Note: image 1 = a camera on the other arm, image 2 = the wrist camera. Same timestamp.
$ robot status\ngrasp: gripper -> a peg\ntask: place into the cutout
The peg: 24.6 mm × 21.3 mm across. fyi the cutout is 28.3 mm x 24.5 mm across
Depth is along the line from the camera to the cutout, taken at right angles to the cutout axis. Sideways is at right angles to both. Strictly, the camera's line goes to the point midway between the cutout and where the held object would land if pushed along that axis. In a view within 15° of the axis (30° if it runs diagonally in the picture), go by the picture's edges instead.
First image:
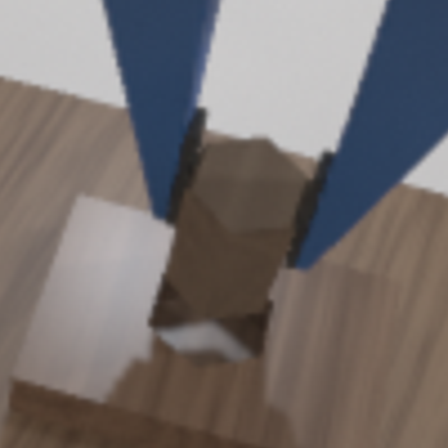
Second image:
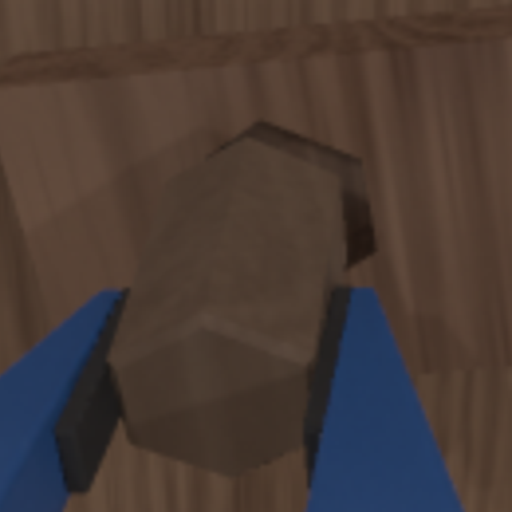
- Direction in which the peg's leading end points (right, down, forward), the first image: [0.01, 0.48, 0.88]
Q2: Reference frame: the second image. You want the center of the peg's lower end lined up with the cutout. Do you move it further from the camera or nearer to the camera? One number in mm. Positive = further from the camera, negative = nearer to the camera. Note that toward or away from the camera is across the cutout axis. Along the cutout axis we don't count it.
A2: 4.1
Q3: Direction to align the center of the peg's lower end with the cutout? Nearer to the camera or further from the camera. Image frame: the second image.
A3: Further
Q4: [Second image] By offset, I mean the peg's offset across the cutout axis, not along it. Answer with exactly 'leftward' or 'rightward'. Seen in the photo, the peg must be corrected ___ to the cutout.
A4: rightward
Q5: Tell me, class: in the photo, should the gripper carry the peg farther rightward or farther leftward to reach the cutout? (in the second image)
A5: It should carry it farther rightward.
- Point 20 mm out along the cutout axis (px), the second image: [253, 293]
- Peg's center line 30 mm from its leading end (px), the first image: [246, 195]
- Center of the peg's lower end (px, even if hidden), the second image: [260, 212]
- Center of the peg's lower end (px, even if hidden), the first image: [221, 272]
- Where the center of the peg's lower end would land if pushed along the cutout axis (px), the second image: [270, 183]
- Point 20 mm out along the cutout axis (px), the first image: [229, 255]
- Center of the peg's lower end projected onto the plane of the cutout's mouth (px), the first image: [214, 295]
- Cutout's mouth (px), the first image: [211, 313]
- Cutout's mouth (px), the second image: [279, 214]
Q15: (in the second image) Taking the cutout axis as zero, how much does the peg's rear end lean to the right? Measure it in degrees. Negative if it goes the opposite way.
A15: 4.4
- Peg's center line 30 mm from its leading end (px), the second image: [223, 379]
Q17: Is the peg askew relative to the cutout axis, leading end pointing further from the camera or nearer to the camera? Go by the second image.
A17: Nearer
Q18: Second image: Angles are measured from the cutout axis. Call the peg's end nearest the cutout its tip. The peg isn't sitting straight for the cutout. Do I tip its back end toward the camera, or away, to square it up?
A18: Toward
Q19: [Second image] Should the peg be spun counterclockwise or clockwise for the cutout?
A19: Counterclockwise
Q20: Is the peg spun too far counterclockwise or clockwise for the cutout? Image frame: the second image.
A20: Clockwise
